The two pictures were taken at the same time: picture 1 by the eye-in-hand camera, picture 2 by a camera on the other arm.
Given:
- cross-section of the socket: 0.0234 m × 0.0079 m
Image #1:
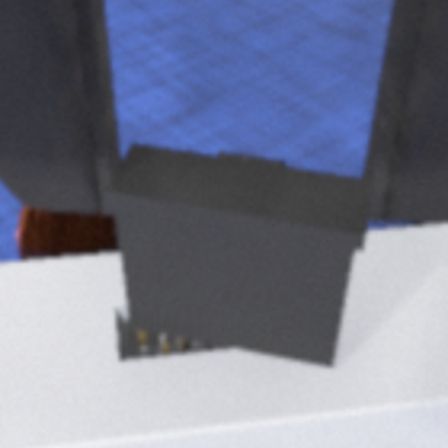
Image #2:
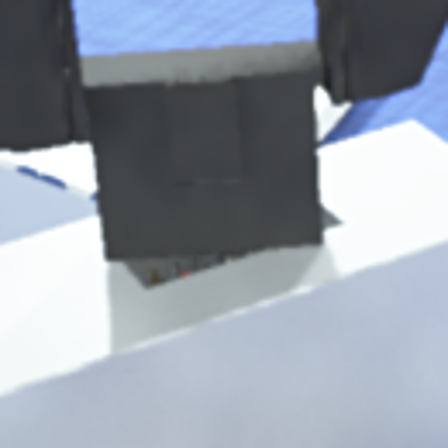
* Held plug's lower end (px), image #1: (236, 323)
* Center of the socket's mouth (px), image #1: (218, 322)
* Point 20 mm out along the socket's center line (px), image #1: (226, 188)
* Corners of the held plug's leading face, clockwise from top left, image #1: (149, 281), (341, 318), (332, 370), (129, 329)
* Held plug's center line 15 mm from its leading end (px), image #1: (239, 226)
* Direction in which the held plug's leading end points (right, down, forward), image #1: [0.00, 0.73, 0.69]
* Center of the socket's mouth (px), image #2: (233, 240)
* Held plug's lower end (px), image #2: (213, 237)
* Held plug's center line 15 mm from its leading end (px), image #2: (203, 110)
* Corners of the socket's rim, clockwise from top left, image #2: (117, 257), (313, 194), (346, 223), (145, 289)
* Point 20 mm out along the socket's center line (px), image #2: (214, 69)
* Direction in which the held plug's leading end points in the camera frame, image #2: [0.02, 0.89, 0.46]
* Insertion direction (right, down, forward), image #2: [0.05, 0.88, 0.47]
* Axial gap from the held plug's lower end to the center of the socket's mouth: 0.5 mm
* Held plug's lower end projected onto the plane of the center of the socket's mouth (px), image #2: (214, 242)
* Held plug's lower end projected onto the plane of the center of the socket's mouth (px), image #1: (235, 326)
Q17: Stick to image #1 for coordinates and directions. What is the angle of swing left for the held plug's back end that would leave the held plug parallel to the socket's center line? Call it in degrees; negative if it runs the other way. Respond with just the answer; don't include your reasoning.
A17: -2
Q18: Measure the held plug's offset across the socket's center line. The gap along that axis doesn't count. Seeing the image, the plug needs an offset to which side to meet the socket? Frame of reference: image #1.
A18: The left
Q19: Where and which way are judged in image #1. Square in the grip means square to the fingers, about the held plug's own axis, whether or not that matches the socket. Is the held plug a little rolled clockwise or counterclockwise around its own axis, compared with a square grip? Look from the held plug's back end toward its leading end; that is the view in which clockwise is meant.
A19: Clockwise
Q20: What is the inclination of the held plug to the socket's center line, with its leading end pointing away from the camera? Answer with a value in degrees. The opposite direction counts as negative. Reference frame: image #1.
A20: 0
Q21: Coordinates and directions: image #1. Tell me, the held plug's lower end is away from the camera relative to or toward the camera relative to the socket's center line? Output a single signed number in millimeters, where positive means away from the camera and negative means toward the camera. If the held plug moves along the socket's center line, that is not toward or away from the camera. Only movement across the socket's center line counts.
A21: -0.4
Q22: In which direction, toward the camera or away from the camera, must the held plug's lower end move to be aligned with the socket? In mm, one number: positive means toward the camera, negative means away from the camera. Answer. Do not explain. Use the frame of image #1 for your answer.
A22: -0.4
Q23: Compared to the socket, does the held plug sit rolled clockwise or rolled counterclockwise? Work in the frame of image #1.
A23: Clockwise
